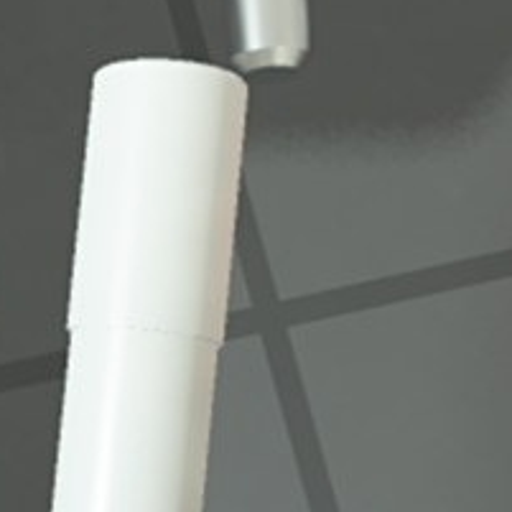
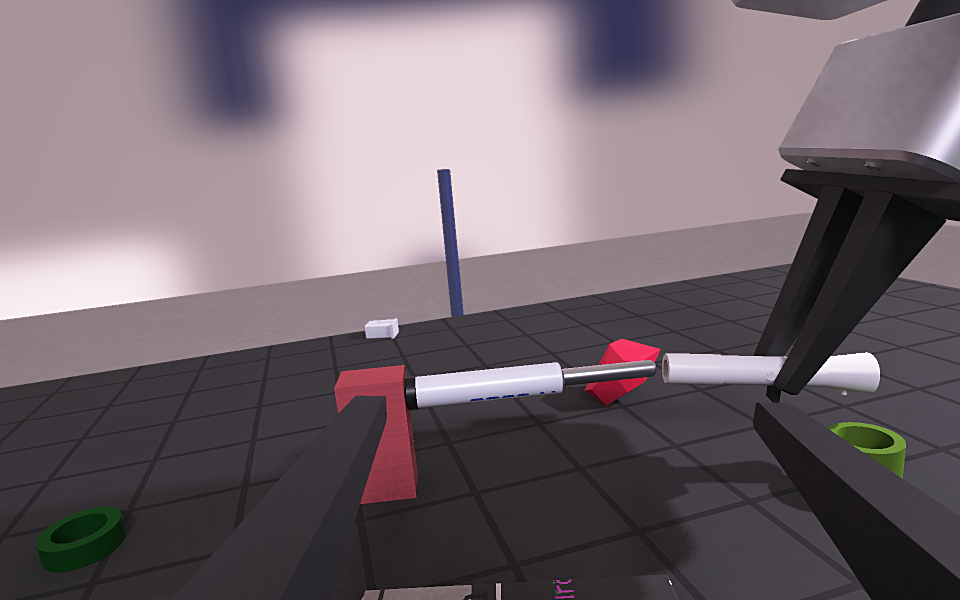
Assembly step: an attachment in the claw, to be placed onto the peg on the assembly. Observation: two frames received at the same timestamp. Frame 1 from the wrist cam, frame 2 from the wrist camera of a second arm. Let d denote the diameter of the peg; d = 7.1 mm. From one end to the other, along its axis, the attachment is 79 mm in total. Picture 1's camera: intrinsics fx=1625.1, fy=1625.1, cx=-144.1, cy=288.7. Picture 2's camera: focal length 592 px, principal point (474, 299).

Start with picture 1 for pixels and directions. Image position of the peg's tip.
(270, 74)
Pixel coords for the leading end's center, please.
(170, 80)
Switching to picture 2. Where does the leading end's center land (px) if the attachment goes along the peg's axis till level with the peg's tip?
(662, 368)
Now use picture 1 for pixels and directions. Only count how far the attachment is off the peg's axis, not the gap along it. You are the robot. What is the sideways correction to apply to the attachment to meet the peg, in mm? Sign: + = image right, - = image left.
+8.1 mm
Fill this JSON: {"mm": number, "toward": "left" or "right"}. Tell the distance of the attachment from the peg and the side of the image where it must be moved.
{"mm": 8.1, "toward": "right"}
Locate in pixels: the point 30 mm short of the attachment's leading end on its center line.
(133, 443)
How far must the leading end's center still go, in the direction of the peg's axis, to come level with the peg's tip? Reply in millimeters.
1.4 mm
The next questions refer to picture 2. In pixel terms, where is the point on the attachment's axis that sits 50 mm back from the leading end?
(792, 371)
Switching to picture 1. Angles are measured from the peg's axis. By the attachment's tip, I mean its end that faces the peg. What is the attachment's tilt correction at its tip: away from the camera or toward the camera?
The tip needs 3° away from the camera.
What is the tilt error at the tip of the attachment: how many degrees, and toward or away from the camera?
3° toward the camera
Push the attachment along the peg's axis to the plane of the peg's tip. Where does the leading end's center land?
(169, 64)
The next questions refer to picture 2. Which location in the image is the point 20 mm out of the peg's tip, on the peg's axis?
(700, 363)
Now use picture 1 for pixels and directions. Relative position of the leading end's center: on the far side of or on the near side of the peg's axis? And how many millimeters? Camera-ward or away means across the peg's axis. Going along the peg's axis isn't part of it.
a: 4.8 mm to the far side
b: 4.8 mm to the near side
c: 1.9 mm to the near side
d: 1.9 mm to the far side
b
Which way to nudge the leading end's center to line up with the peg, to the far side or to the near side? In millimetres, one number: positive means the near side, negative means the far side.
-4.8
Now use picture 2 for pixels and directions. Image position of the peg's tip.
(654, 367)
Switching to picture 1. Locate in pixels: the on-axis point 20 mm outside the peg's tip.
(285, 307)
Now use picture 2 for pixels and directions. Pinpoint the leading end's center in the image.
(665, 368)
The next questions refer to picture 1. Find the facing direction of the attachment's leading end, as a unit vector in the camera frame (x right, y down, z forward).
[0.12, -0.99, 0.12]
